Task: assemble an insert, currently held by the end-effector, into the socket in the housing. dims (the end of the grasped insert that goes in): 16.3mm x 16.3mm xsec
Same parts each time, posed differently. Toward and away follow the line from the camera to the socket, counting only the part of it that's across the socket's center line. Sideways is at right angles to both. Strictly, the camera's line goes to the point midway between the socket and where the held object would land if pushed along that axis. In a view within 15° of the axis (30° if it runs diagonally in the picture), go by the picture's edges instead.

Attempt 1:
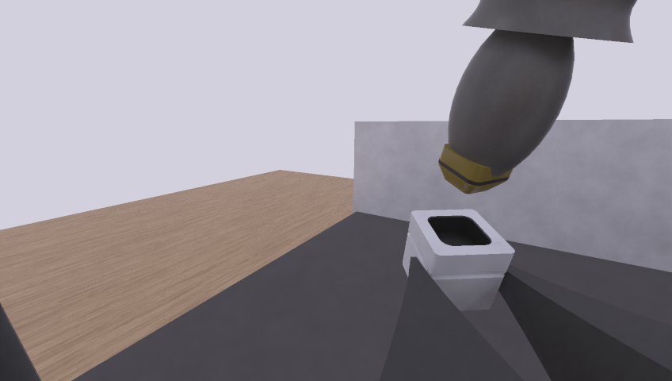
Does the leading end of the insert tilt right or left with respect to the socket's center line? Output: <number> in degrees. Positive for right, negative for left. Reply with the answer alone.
-7

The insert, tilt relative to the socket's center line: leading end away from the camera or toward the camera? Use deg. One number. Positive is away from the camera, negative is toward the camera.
3

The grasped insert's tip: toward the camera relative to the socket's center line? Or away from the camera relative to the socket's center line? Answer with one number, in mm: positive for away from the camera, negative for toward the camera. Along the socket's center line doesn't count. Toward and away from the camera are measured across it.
-2.5

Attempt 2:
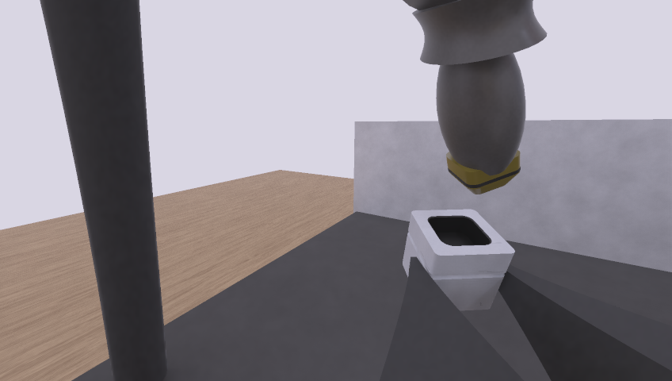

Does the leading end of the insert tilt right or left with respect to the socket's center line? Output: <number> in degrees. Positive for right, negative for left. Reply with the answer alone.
16

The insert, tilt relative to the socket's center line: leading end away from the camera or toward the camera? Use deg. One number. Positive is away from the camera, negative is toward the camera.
14

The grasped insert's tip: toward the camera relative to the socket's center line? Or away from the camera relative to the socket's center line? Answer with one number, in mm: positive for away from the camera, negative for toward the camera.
2.3

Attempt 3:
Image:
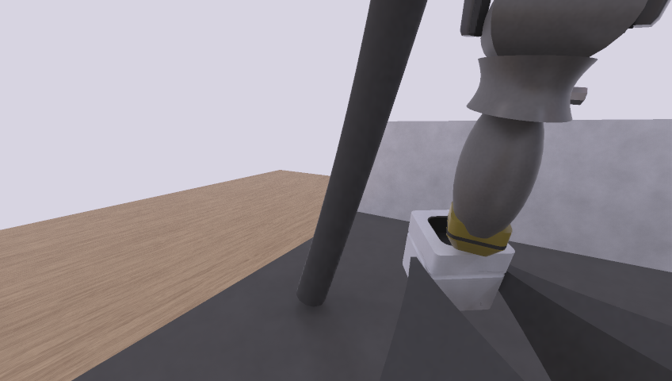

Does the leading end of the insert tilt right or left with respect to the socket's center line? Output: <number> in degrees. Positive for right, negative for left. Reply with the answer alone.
0

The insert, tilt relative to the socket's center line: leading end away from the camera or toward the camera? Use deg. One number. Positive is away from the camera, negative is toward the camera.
-4

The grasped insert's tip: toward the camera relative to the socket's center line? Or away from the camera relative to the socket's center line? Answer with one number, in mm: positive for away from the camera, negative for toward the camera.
-9.5

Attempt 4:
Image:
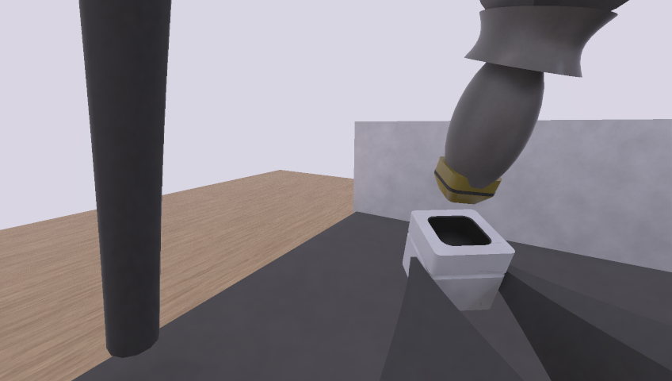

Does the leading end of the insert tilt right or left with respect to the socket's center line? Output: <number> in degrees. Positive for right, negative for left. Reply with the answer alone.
-7

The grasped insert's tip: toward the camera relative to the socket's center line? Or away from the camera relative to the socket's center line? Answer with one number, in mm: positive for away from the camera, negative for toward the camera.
2.7

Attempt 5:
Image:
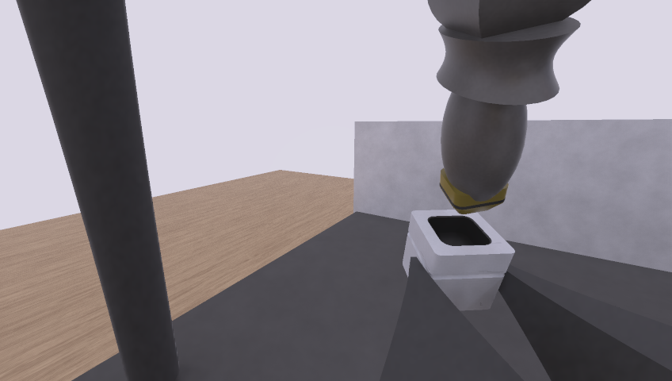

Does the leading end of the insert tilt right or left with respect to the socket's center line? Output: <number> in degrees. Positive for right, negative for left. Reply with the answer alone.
5

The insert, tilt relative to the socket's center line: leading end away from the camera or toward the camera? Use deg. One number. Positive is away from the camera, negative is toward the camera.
14

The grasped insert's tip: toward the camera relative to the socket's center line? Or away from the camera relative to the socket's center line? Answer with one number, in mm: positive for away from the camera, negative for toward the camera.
2.0

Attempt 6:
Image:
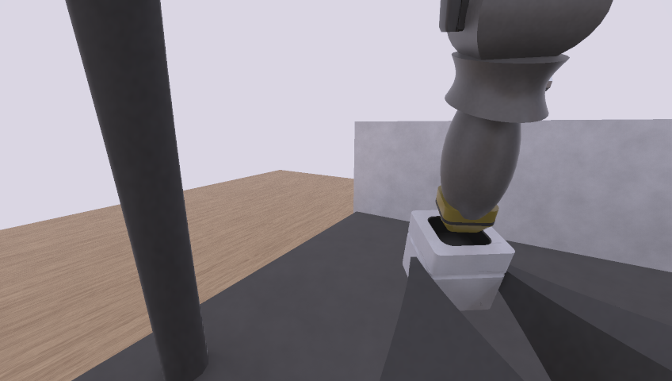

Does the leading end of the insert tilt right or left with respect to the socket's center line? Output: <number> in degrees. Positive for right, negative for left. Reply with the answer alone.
2

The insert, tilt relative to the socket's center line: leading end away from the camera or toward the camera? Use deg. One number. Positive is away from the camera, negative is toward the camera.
5

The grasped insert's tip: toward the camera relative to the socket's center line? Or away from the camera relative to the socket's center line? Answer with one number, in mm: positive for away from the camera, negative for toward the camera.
-0.1

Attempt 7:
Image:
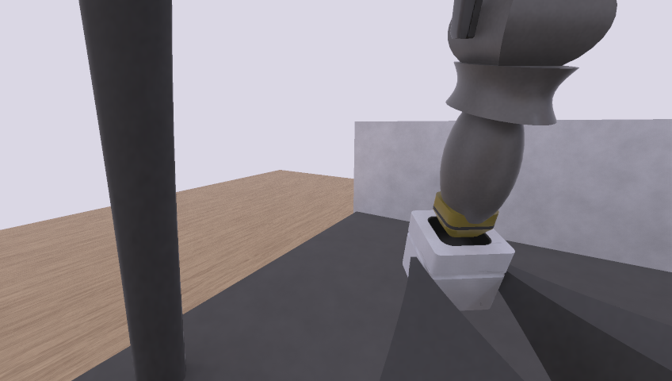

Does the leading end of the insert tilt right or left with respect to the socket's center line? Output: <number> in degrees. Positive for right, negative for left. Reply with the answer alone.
0

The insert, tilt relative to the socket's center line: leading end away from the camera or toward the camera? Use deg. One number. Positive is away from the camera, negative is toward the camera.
0

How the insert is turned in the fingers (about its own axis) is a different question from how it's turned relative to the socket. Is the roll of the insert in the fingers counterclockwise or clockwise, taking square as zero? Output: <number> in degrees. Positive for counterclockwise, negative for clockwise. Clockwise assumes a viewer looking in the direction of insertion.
0

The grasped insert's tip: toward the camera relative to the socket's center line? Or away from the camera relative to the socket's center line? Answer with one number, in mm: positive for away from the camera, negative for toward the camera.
0.0

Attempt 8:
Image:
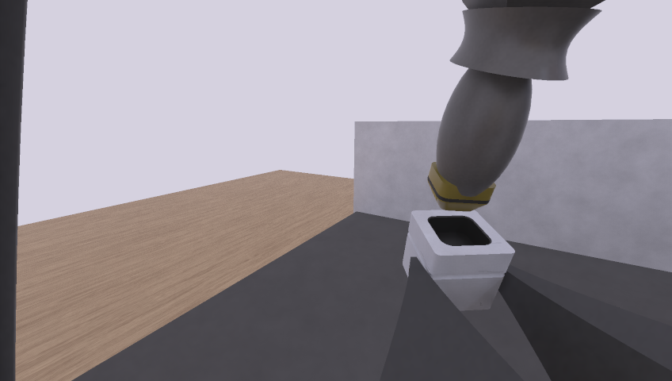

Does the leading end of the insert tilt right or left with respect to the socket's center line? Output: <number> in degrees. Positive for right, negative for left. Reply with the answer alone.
-4

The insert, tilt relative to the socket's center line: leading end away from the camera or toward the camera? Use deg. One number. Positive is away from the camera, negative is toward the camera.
3

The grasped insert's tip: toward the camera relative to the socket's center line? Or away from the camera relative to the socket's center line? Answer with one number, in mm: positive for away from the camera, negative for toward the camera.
-2.8
